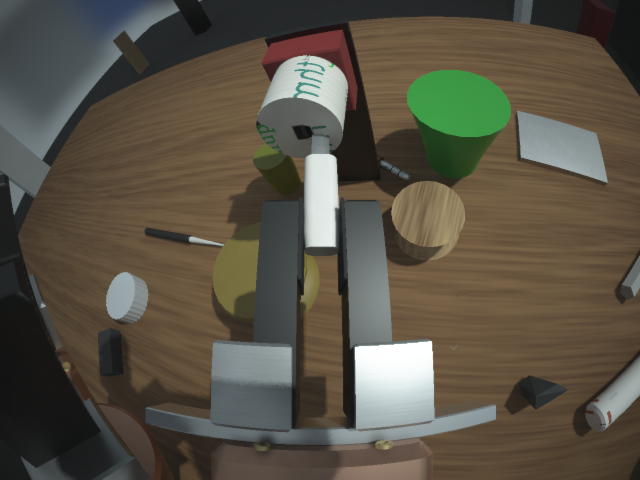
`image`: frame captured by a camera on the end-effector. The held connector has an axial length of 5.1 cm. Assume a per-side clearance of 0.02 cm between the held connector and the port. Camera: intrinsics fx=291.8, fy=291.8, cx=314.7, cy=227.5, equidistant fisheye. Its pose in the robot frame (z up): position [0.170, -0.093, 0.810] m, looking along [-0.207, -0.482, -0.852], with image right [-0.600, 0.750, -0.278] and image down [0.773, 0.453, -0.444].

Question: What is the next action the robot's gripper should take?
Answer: Tilt the held connector's back end 8.0° left, pivoting on its tip. Roll it 16.3° counterclockwise, as seen from its back end. Shift the held connector 7.8 mm left and 2.3 mm towards the camera. Then push it straight in.
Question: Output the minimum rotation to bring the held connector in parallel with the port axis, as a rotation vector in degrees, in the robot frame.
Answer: [1, -2, -8]
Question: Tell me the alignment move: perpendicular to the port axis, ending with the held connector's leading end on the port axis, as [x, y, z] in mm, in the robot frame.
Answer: [3.1, -5.3, 5.4]
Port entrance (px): (303, 132)
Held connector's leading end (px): (320, 140)
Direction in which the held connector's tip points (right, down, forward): [0.00, -0.90, 0.43]
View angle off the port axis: 47.0°
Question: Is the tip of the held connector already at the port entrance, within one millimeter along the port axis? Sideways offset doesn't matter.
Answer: Yes
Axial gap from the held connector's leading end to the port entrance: 0.6 mm
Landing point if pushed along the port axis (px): (320, 139)
